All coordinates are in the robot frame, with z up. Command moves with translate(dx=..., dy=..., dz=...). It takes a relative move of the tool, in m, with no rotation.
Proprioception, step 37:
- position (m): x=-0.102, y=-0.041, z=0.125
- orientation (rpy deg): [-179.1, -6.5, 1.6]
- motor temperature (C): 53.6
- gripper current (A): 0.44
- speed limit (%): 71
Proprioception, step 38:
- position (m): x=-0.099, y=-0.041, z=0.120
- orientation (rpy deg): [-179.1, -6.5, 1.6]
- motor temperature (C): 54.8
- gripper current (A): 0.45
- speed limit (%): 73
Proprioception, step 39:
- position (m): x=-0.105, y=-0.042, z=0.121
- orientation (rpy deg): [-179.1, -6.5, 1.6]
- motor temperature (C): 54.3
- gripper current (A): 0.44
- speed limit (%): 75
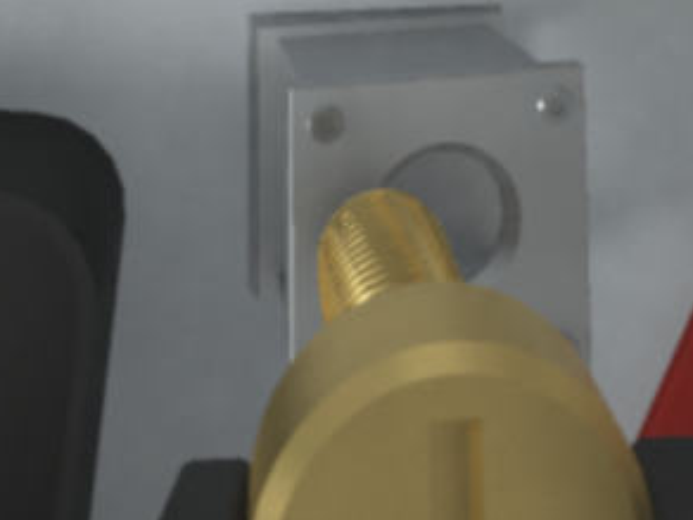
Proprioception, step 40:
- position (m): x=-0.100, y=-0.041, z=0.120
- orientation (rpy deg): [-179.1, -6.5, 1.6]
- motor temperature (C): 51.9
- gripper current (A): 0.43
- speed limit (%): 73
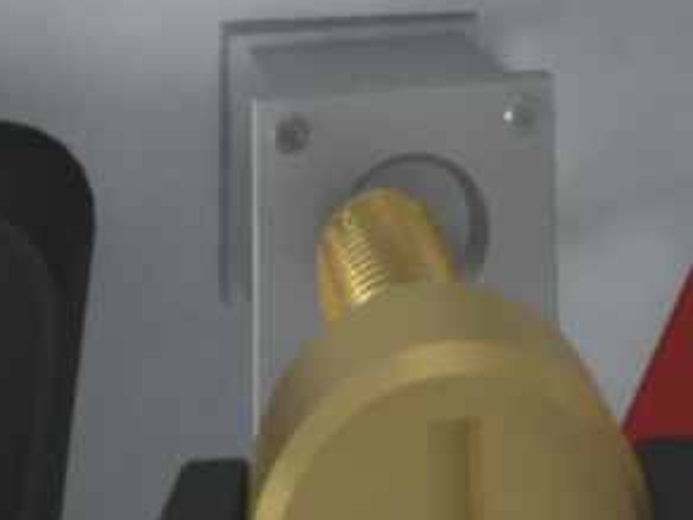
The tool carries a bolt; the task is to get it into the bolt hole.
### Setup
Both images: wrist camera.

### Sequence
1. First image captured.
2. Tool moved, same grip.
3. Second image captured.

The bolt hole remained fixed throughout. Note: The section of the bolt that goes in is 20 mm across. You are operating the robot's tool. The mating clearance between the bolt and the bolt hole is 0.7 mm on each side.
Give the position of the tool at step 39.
x=-0.105, y=-0.042, z=0.121

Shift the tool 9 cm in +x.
translate(dx=0.090, dy=0.000, dz=0.000)
